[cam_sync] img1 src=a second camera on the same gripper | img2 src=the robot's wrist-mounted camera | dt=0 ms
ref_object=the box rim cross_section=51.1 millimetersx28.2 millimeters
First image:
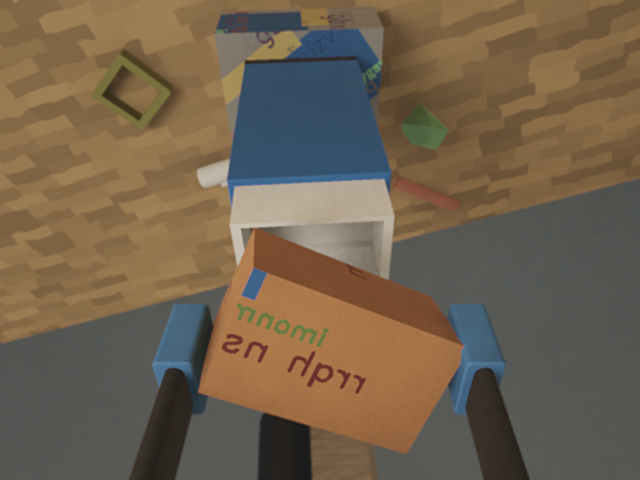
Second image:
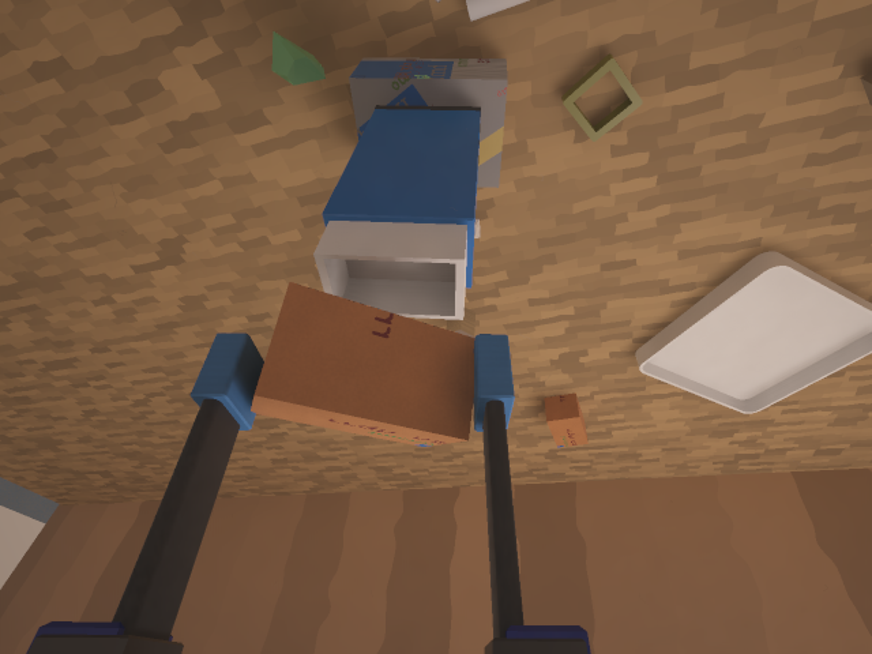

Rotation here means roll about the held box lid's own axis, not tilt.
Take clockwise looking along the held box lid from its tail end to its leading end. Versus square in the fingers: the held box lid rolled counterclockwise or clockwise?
clockwise

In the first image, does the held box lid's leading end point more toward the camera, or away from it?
away

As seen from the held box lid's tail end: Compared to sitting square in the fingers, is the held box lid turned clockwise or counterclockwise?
clockwise
